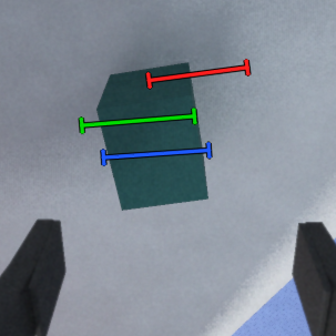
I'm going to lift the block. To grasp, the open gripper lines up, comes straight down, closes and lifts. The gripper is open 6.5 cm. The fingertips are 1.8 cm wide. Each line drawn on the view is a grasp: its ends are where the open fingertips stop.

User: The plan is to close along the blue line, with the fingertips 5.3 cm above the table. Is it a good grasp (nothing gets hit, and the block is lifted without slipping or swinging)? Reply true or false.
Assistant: true
